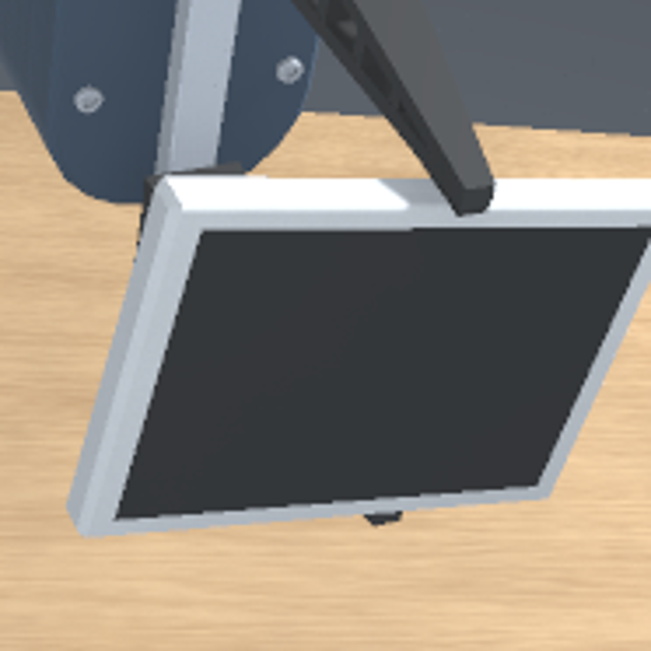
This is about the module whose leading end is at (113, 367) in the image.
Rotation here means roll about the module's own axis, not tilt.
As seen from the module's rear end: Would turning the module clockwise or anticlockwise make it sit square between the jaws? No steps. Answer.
Anticlockwise
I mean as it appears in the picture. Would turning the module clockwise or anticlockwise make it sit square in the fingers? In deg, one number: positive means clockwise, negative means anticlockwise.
5
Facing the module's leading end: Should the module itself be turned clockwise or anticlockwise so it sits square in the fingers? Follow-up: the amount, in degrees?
Clockwise, 5°
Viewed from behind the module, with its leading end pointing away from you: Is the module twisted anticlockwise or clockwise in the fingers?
Clockwise
